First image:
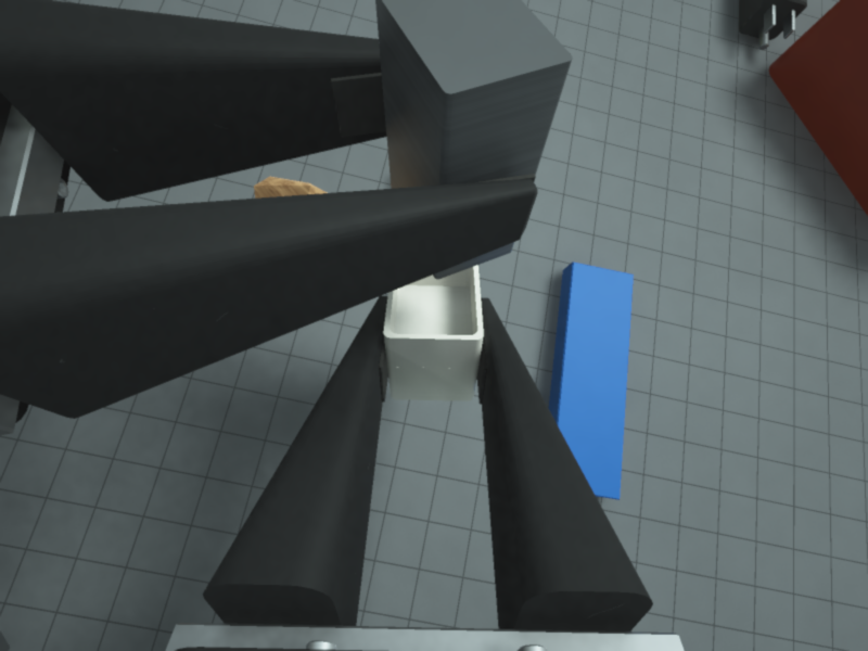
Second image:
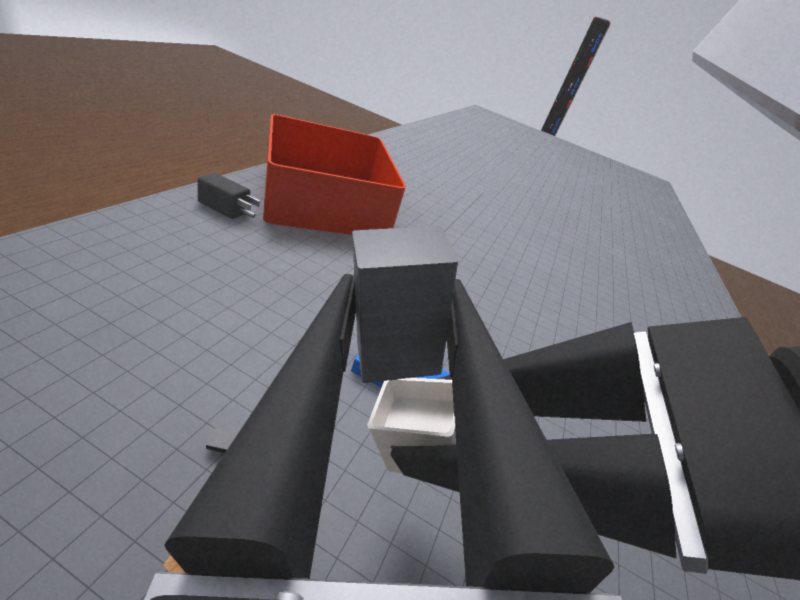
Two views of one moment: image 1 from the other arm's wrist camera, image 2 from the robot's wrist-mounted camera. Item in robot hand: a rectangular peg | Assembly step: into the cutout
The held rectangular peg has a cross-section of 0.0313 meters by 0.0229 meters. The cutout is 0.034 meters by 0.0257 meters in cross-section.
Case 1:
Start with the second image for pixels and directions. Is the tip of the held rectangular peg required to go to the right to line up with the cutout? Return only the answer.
Yes
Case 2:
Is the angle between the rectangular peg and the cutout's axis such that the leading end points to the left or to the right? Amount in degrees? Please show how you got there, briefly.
Leading end at (398, 357)
50 mm back along its center line: (402, 252)
If it were straight, that would be at (363, 251)
The difference has a component of 36.7 px to the right
At about 3.0 px/mm, that's 36.7 / 3.0 = 12.2 mm
Its rear end leans asin(12.2 / 50) = 14° that way, so its leading end points to the left
So: 14° left
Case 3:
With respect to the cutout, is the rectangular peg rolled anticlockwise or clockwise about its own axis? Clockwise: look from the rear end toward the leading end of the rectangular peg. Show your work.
Across its leading end, its midline runs from (359, 361) to (435, 353)
Matched to the cutout, that would run from (361, 348) to (435, 366)
So it's rolled about 26° anticlockwise
So: Anticlockwise
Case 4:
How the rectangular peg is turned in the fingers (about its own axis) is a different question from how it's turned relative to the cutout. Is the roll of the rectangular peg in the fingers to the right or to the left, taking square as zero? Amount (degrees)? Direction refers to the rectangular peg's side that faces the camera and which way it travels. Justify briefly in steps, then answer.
Across its leading end, its midline runs from (359, 361) to (435, 353)
Square in the fingers, that would run from (359, 355) to (436, 359)
So it's rolled about 11° to the right
So: 11° right
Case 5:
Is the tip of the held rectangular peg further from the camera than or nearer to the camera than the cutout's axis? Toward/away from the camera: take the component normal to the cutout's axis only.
Further
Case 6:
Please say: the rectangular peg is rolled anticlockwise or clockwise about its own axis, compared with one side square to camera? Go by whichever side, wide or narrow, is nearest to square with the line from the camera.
Anticlockwise
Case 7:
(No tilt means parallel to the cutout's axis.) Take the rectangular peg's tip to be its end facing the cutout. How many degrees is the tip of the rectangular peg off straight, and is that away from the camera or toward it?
7°, away from the camera
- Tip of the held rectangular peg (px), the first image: (450, 222)
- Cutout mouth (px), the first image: (434, 293)
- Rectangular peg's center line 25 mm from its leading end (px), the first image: (456, 150)
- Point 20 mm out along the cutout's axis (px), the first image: (435, 241)
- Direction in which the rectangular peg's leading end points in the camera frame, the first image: [-0.03, 0.44, 0.90]
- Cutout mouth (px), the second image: (416, 403)
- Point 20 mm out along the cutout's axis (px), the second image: (405, 371)
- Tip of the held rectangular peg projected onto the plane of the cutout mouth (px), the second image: (410, 396)
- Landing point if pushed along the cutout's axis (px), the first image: (446, 285)
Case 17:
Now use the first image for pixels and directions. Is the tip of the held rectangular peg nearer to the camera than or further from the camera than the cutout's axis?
Further
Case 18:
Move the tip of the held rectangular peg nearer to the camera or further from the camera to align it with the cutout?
Nearer
